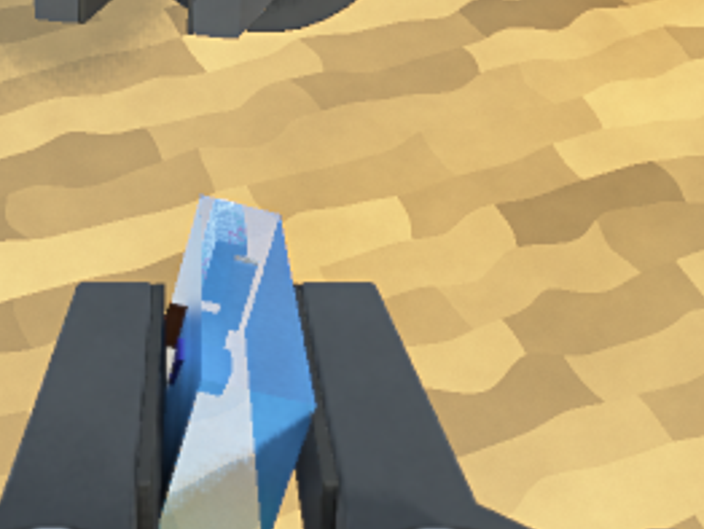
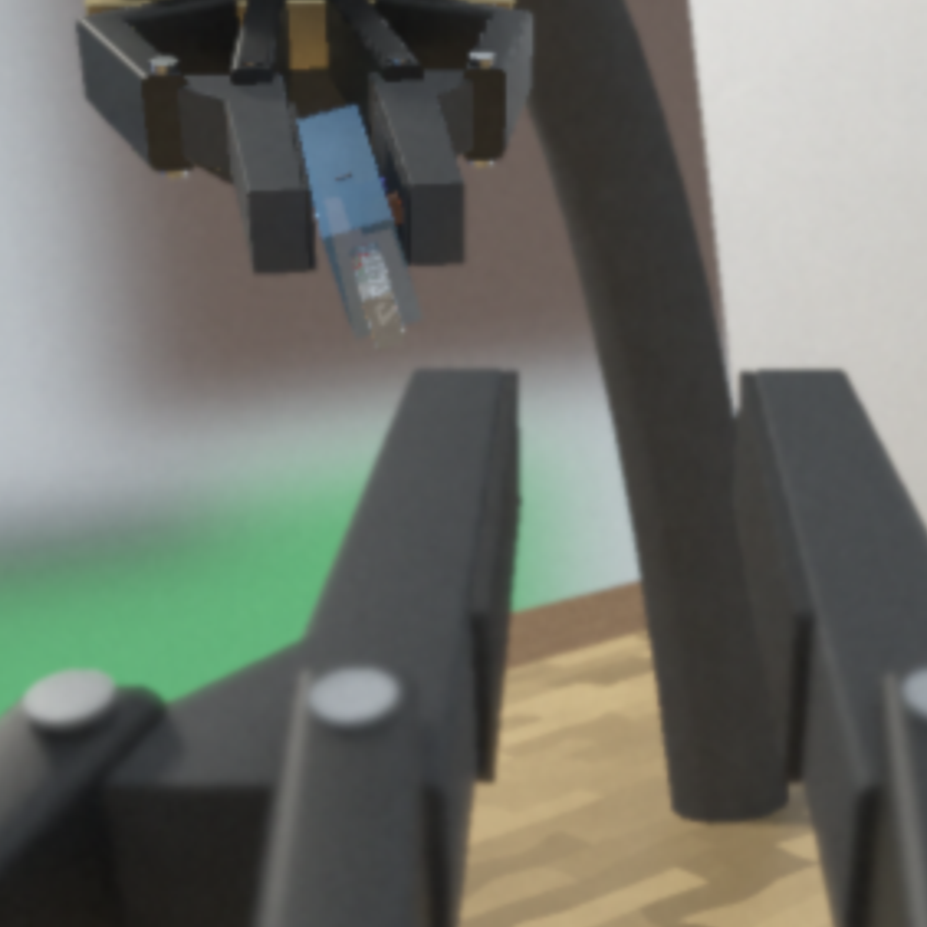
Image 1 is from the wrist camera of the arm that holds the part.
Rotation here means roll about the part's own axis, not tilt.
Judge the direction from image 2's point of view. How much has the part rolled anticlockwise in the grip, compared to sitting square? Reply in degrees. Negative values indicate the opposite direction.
14.6
